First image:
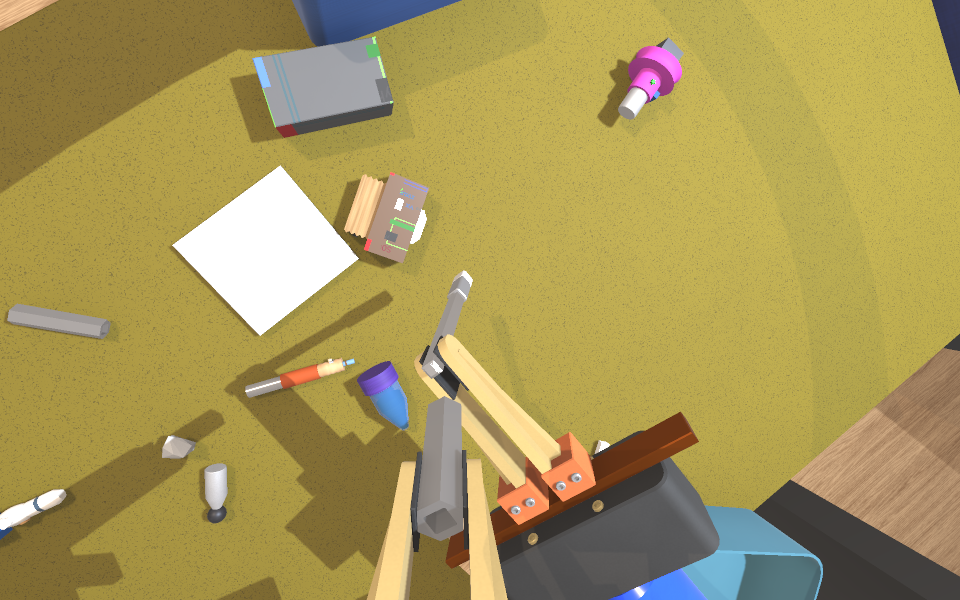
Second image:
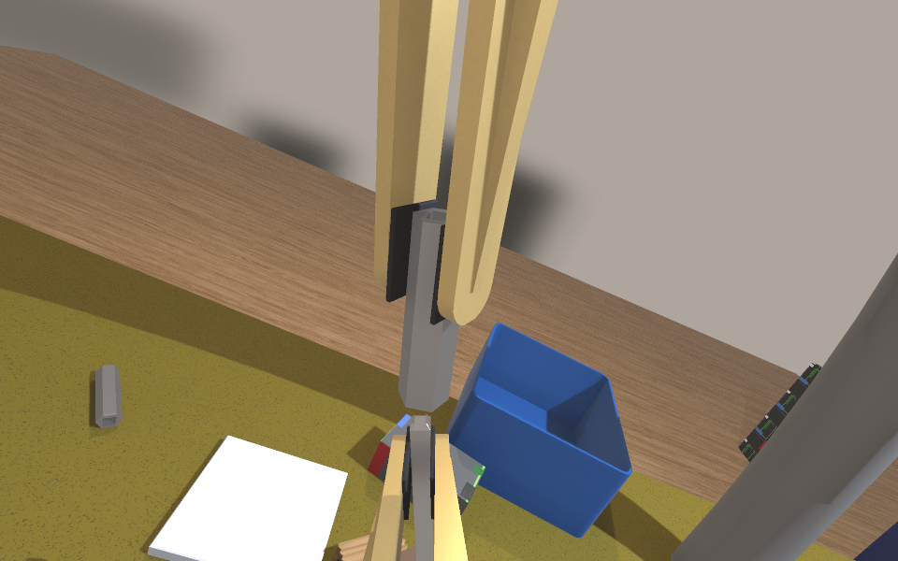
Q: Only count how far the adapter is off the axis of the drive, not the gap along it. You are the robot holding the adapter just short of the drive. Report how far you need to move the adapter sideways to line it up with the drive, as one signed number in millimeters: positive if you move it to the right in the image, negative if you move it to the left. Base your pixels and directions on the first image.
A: -9.3 mm
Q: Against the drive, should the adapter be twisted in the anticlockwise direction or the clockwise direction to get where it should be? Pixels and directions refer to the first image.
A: anticlockwise
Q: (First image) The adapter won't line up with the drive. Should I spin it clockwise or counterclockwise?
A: Spin it 9.8° counterclockwise.
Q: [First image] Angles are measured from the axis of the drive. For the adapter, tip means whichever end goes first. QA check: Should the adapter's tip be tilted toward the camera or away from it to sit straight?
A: The tip should be tilted 3.8° toward the camera.
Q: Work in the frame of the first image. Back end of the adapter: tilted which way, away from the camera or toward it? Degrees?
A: Toward the camera, 3.8°
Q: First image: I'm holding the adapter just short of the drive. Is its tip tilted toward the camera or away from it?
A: Away from the camera.
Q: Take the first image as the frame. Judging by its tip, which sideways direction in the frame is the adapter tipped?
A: Left
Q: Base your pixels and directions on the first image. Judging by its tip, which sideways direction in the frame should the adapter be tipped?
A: Right
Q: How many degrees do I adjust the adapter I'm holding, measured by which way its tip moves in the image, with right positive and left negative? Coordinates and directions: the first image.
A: 6.5°
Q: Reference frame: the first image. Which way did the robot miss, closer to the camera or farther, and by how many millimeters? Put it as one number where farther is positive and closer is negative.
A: +4.5 mm
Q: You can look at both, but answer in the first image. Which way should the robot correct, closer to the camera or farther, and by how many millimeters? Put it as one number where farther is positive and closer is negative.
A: -4.5 mm
